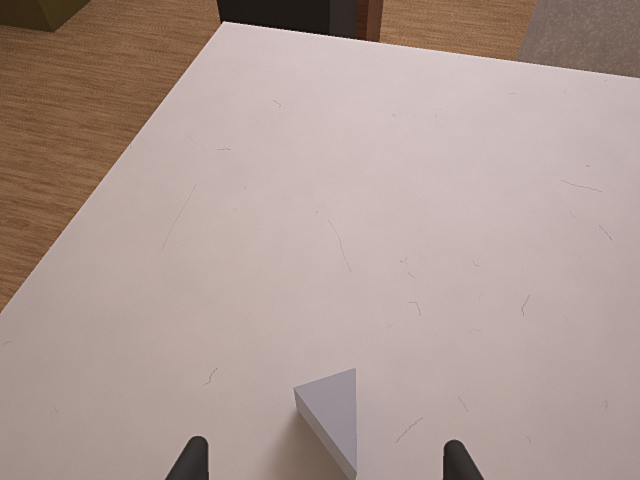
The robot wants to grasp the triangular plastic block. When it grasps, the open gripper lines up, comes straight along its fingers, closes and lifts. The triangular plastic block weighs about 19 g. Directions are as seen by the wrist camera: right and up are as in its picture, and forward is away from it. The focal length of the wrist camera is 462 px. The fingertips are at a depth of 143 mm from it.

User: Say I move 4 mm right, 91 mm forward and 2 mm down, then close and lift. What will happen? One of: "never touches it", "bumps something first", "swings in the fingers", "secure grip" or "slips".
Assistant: secure grip
